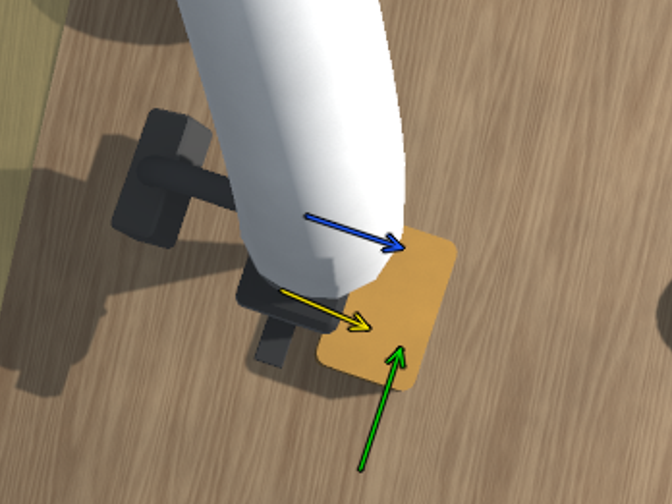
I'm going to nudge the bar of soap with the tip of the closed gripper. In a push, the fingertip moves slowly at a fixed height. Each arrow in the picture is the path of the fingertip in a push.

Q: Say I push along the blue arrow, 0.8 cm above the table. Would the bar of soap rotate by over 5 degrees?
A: Yes.
